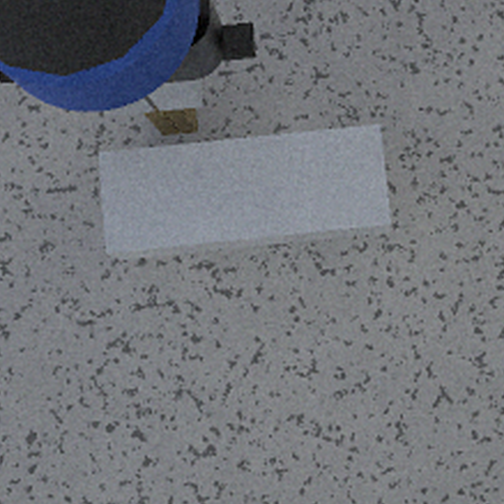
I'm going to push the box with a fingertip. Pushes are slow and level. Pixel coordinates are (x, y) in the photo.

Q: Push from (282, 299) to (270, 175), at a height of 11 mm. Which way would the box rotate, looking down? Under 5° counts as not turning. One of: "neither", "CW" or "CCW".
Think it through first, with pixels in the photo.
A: In the photo, it goes mostly up.
The center of mass is at (247, 193).
The push's line passes right of the center of mass.
Pushing up, right of the center of mass, turns it counterclockwise.
Answer: CCW
